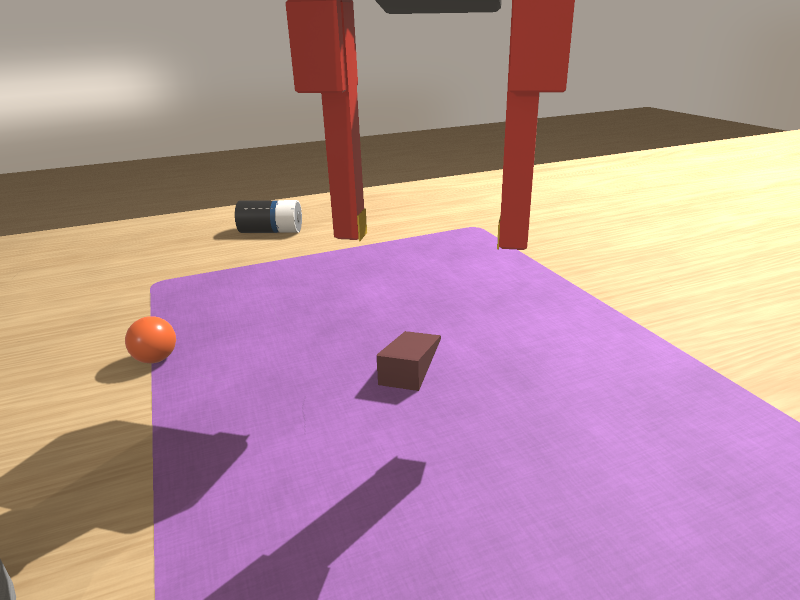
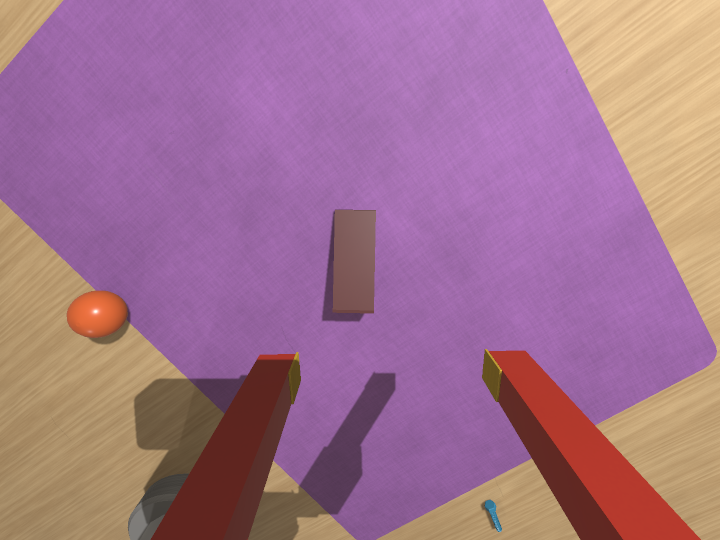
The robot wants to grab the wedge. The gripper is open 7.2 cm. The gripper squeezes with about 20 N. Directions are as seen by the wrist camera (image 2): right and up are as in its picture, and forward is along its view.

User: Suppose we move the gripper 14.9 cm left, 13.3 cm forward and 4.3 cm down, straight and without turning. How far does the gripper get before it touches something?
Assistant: About 16.6 cm
